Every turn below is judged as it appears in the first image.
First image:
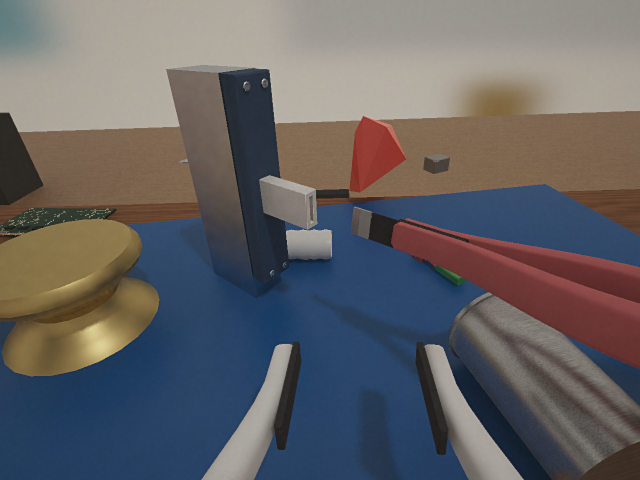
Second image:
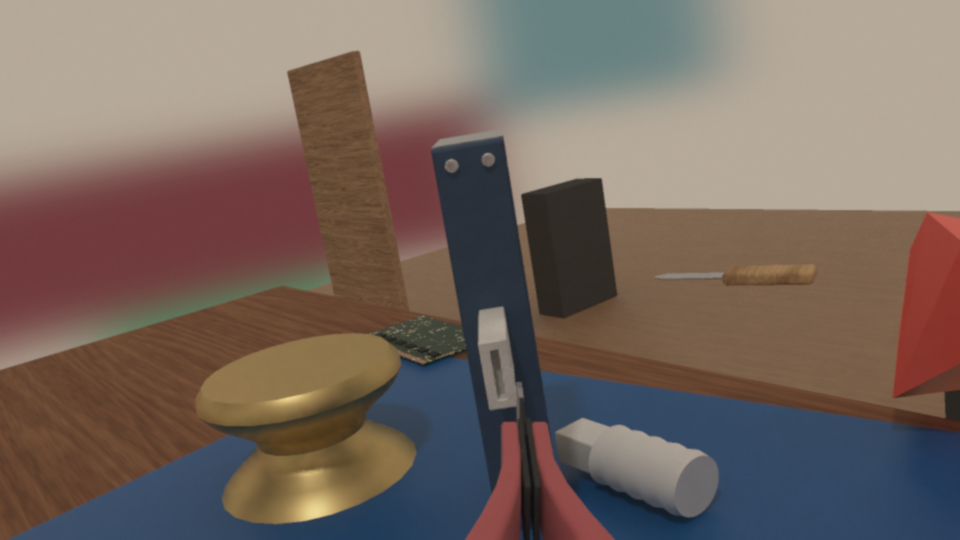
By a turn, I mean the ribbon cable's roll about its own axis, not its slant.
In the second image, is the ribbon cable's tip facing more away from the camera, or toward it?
away
